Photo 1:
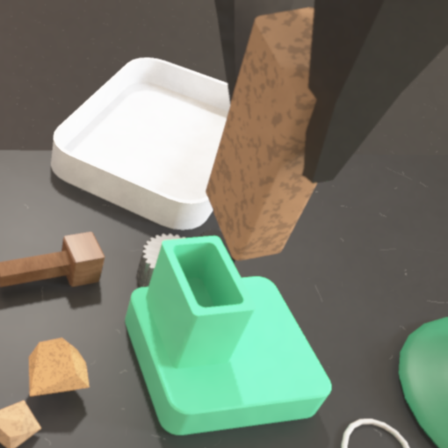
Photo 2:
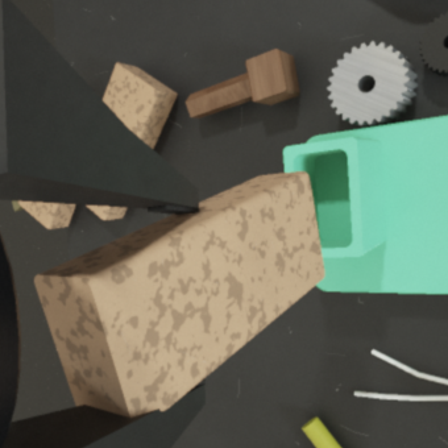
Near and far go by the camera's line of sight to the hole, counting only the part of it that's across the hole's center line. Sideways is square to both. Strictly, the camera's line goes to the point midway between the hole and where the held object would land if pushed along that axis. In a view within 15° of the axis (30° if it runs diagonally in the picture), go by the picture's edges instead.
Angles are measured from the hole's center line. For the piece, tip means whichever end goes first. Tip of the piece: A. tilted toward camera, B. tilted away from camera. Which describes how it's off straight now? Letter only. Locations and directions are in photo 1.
B
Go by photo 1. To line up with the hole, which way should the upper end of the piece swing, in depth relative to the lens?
Away from the lens
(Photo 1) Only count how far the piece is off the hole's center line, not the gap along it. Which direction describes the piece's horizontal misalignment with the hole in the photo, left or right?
Right
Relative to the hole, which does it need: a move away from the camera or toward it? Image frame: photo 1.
away
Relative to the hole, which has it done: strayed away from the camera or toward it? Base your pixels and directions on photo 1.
toward
